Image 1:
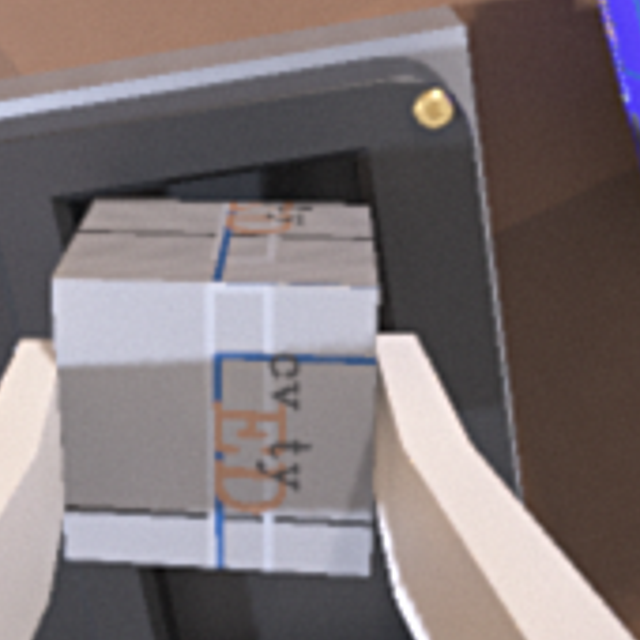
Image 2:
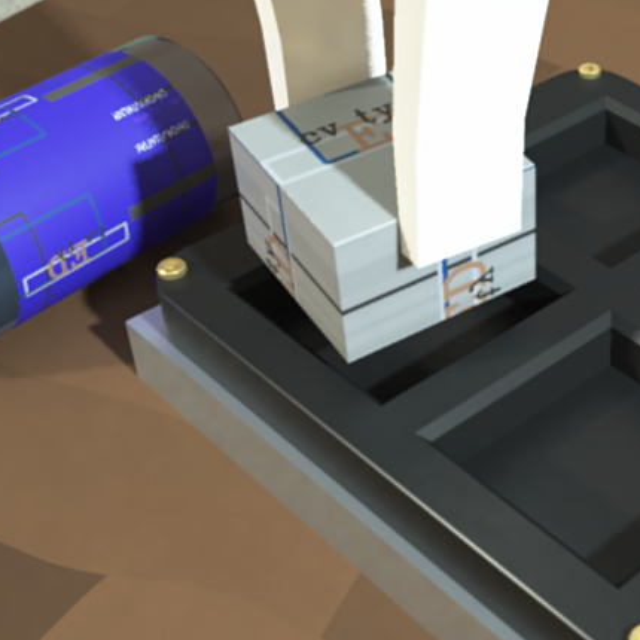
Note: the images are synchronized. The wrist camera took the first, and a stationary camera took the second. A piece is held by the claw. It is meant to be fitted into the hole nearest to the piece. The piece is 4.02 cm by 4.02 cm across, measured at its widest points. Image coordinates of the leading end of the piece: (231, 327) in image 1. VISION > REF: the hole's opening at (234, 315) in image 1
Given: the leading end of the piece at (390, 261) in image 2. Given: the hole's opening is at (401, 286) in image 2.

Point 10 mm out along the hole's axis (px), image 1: (234, 348)
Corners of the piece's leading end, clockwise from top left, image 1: (96, 199), (368, 206), (363, 452), (106, 440)
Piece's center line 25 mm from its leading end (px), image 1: (216, 417)
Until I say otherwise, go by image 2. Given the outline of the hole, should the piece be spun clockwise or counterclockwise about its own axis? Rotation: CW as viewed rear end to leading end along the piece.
Counterclockwise
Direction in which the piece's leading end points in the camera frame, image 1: [0.10, -0.23, 0.97]
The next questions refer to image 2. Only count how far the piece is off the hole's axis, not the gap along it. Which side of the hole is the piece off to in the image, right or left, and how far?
Left, 2 mm
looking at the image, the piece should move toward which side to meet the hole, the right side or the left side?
the right side
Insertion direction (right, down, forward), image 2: [-0.05, 0.80, 0.60]
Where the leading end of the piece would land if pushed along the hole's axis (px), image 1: (232, 304)
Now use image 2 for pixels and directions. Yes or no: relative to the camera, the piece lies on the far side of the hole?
No
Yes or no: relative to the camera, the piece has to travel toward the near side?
No
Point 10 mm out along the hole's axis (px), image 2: (397, 246)
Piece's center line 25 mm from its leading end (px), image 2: (381, 158)
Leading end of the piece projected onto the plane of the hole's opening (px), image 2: (393, 290)
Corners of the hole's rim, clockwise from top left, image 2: (236, 284), (416, 195), (563, 288), (382, 396)
